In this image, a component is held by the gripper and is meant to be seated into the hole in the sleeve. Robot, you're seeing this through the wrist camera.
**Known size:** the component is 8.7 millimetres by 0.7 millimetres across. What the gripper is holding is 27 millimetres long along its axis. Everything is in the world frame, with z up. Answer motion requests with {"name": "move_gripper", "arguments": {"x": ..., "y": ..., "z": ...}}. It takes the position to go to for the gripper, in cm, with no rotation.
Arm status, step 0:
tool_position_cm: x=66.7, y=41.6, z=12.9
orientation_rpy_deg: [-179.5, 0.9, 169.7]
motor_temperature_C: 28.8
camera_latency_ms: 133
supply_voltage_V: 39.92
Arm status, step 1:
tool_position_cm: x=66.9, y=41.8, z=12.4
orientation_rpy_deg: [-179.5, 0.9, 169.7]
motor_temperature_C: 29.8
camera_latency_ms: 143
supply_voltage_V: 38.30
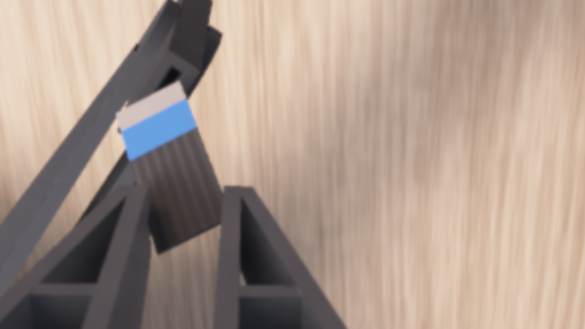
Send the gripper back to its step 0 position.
{"name": "move_gripper", "arguments": {"x": 66.7, "y": 41.6, "z": 12.9}}
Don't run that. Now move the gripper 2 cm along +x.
{"name": "move_gripper", "arguments": {"x": 68.9, "y": 41.8, "z": 12.4}}
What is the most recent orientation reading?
[-179.5, 0.9, 169.7]
